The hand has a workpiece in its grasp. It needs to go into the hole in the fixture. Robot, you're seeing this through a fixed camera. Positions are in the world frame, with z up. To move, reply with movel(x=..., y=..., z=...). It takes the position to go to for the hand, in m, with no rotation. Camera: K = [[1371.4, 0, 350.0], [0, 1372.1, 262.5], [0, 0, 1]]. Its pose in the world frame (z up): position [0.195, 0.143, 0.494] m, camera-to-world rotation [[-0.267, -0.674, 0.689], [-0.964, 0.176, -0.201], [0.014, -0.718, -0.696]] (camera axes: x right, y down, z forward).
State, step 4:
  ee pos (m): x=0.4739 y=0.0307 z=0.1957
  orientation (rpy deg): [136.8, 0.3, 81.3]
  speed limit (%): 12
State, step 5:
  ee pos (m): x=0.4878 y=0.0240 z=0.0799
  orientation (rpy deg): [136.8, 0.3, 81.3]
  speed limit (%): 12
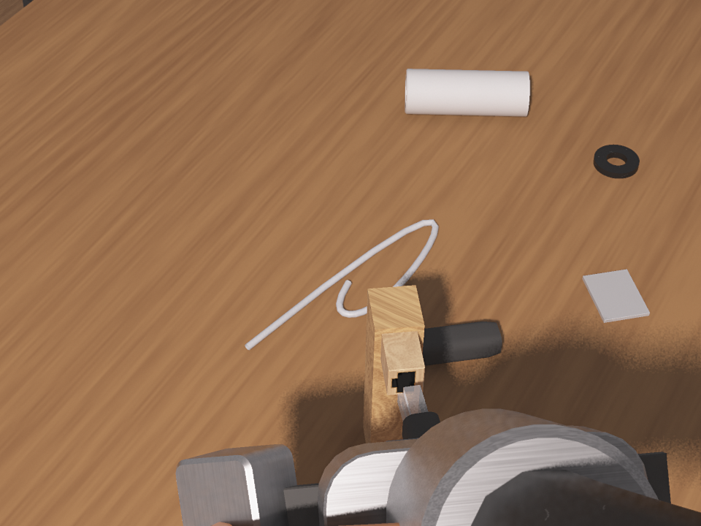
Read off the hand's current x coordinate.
0.4878 m
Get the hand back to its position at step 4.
movel(x=0.4739, y=0.0307, z=0.1957)
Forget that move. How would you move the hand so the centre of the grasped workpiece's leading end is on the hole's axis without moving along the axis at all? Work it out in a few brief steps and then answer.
Now at x=0.4878 y=0.0240 z=0.0799
Move by x=0.0000 y=0.0003 z=-0.0043
x: 0.4878 + 0.0000 = 0.4878
y: 0.0240 + 0.0003 = 0.0243
z: 0.0799 - 0.0043 = 0.0756
Final answer: movel(x=0.4878, y=0.0243, z=0.0756)
